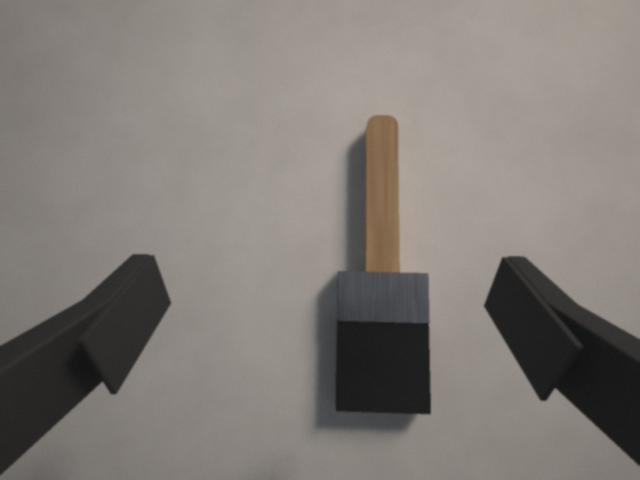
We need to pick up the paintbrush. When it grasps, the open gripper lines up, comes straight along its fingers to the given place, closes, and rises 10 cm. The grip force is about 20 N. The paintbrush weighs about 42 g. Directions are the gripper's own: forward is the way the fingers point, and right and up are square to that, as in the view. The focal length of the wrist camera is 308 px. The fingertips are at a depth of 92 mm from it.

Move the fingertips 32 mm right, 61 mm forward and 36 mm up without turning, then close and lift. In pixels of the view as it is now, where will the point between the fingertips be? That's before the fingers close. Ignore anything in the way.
(405, 114)

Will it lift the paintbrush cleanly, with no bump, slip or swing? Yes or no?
No

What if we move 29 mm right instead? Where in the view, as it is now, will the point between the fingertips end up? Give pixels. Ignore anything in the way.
(423, 281)

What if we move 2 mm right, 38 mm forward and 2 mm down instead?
(330, 225)
